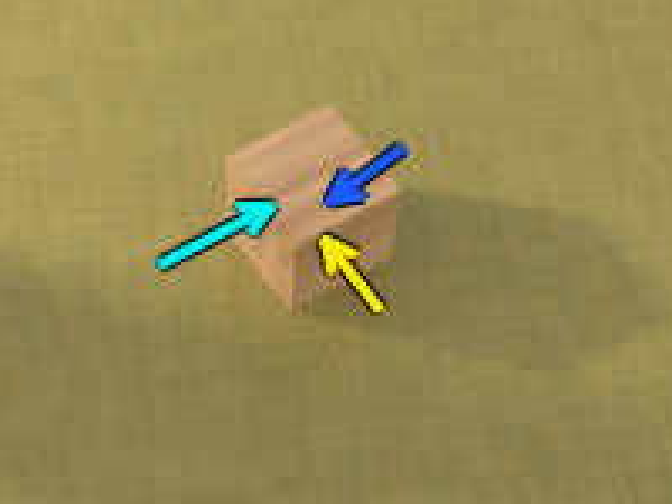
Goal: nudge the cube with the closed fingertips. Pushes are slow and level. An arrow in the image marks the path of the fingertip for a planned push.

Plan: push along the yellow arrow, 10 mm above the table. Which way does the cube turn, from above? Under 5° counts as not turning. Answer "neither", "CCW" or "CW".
neither
